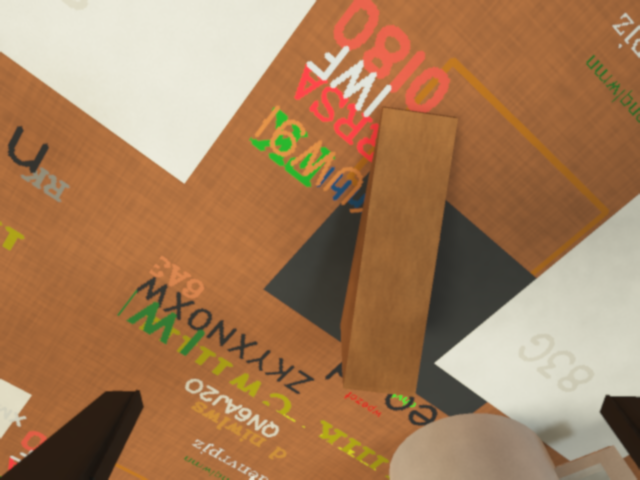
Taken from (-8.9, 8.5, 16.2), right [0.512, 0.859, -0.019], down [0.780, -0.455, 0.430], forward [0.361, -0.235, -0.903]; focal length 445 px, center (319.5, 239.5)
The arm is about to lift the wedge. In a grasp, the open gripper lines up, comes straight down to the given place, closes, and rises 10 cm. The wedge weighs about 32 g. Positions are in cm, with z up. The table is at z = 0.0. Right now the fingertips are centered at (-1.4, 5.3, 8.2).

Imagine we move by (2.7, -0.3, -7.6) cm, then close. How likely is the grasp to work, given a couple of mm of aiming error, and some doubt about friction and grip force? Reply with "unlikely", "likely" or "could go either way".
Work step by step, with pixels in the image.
Open fingertips: (247, 306) and (511, 308)
Their height above the table: 0.6 cm
Way in: clear.
The fingers overlap it by 3.0 cm from their tips.
Width at the pads: 2.6 cm
Once gripped, the pads press on it about 5° from head-on.
Weight: about 32 g
Center of mass: (388, 277), 1.9 cm horizontally from the middle of where it's gripped
The pads can hold that.
Answer: likely

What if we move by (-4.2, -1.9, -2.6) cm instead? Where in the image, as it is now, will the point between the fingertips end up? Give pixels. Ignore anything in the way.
(225, 252)
